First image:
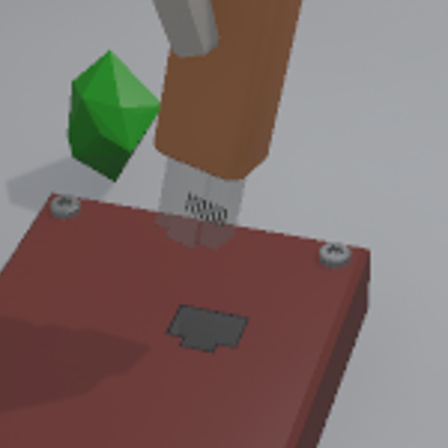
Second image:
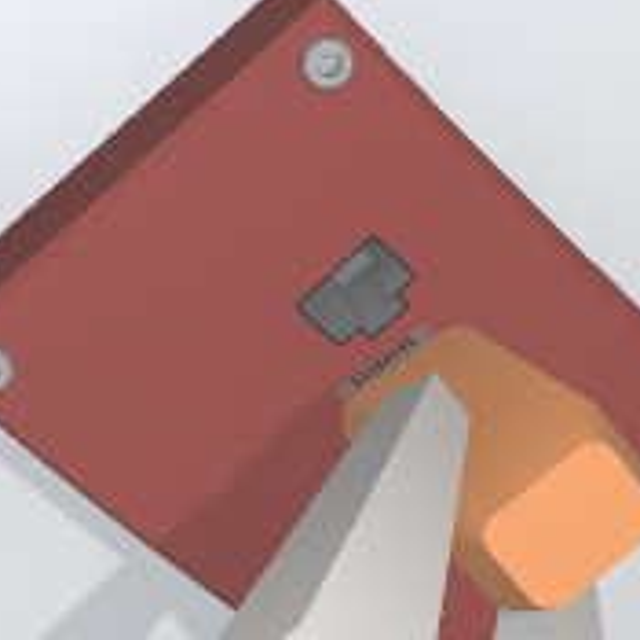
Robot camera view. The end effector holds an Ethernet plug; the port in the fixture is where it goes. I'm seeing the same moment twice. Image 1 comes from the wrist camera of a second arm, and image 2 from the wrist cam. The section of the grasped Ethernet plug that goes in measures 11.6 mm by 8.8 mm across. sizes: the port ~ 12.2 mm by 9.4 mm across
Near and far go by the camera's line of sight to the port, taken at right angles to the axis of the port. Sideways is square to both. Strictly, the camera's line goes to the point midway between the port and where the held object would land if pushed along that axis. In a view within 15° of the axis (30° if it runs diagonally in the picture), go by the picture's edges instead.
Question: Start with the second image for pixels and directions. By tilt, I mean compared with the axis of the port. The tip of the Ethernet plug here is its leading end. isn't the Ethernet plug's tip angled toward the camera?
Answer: no

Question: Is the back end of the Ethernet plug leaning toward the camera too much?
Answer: Yes

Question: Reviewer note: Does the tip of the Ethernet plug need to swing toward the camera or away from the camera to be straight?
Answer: The tip needs to swing 13° toward the camera.

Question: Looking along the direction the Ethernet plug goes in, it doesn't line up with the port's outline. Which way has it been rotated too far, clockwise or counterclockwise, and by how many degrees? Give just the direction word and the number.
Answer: clockwise 10

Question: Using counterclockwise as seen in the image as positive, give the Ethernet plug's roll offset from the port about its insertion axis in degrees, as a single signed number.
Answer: -10

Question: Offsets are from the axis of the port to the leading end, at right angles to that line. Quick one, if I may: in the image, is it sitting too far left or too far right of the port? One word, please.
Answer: left

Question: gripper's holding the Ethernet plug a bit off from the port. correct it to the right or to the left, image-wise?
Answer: to the right

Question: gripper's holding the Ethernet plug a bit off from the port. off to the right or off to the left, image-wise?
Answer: to the left
